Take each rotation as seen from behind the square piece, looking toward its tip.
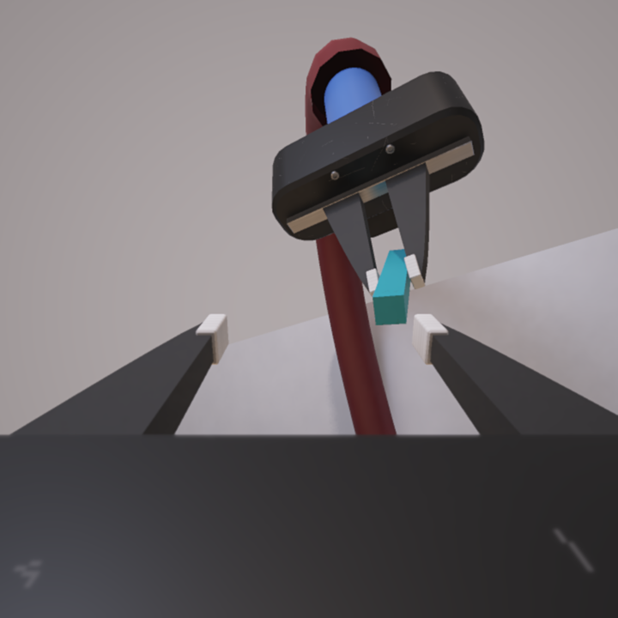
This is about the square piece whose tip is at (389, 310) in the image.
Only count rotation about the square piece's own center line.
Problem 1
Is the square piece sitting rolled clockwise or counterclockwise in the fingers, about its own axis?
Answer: Counterclockwise
